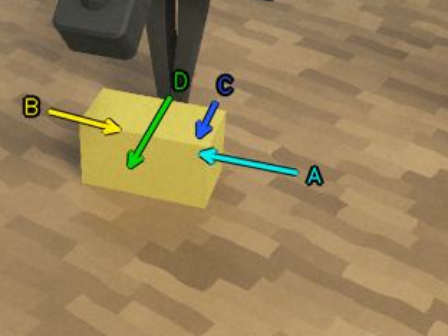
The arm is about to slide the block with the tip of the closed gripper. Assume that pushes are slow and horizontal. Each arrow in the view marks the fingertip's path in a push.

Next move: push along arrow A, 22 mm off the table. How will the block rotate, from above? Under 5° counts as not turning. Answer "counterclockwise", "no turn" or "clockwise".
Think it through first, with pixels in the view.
The push goes from [295, 172] to [201, 154].
In the view, it goes mostly left.
The center of mass is at [153, 147]. Projected to the push's height, it's at [153, 142].
The push's line passes through the center of mass.
Pushing left, through the center of mass, slides it with almost no turn.
Answer: no turn
